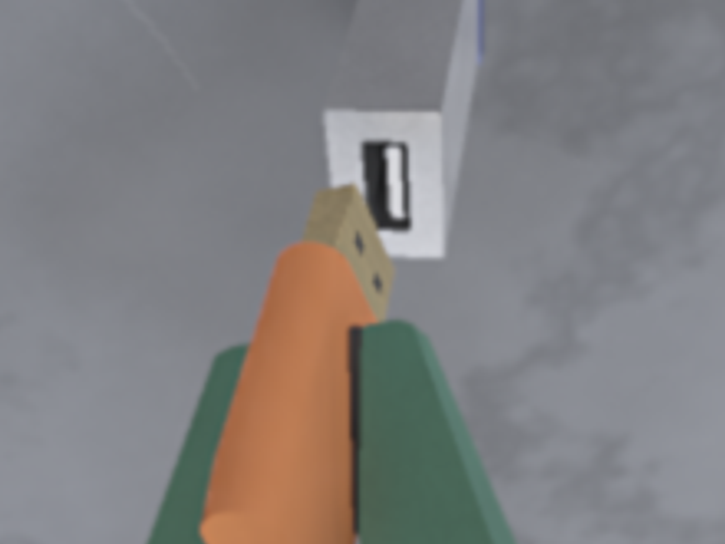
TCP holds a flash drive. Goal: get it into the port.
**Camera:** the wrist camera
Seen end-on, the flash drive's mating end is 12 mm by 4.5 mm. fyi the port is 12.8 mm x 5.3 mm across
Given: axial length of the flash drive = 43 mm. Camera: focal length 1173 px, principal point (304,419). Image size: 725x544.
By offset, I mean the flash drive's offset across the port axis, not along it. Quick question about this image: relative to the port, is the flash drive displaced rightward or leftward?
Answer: It's displaced leftward.

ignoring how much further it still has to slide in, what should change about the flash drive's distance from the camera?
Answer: make it farther

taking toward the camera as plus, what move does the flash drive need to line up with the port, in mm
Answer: -5 mm

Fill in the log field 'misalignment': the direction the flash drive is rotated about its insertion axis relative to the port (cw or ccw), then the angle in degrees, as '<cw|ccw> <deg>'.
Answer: ccw 17

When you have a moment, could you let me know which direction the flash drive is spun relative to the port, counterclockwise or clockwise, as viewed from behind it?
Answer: Counterclockwise

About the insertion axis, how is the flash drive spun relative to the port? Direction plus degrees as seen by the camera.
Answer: CCW 17°
